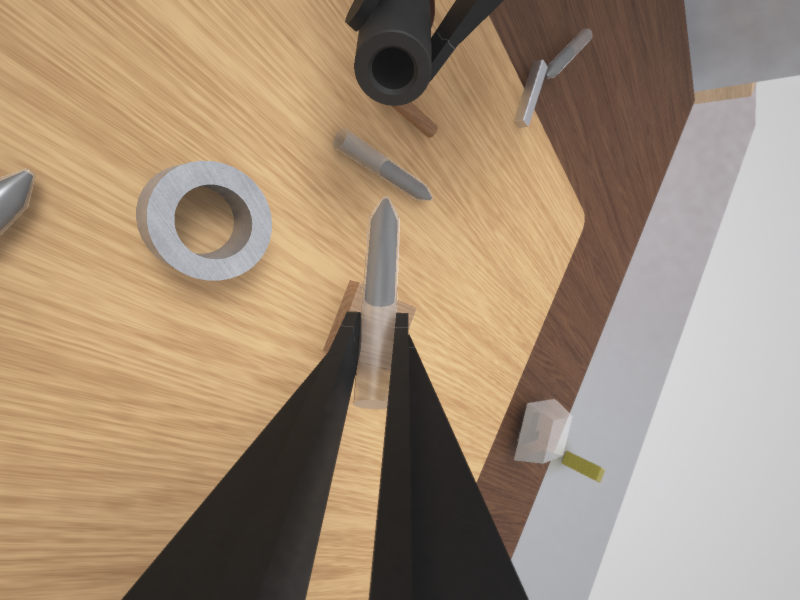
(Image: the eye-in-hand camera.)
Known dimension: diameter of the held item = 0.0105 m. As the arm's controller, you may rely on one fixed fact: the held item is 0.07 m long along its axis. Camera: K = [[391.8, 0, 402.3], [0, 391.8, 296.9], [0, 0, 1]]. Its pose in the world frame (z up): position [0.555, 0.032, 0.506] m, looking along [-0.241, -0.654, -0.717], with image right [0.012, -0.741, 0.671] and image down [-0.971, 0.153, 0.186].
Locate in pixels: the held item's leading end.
(385,198)
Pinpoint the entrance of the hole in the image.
(392,71)
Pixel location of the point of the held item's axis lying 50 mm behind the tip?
(377,333)
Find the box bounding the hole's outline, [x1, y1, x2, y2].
[371, 50, 414, 91]
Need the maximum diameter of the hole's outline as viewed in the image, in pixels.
43 px
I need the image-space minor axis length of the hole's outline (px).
41 px
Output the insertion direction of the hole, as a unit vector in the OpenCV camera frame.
[0.02, -0.88, 0.47]
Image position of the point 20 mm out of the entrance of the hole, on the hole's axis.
(390,116)
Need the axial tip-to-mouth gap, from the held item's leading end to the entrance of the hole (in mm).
20.8 mm
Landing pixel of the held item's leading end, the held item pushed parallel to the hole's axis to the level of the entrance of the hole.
(388,155)
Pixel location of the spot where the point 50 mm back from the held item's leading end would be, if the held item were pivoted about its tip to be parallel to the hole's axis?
(377,333)
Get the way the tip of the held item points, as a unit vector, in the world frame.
[0.74, -0.46, -0.49]
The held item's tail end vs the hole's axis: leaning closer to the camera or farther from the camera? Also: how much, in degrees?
0°
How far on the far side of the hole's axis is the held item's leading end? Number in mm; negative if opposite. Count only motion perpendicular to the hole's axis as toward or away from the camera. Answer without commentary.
31.7
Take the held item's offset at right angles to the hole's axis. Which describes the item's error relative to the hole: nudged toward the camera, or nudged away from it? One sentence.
It's nudged away from the camera.
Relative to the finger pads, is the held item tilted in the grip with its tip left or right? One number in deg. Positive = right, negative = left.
0
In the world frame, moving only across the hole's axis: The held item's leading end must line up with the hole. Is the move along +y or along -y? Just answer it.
+y
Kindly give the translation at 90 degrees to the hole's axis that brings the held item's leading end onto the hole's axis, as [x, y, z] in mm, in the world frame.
[21.1, 14.2, 18.9]
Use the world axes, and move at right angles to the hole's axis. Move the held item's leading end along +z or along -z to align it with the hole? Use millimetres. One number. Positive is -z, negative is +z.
-18.9
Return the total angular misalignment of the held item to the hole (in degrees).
0°
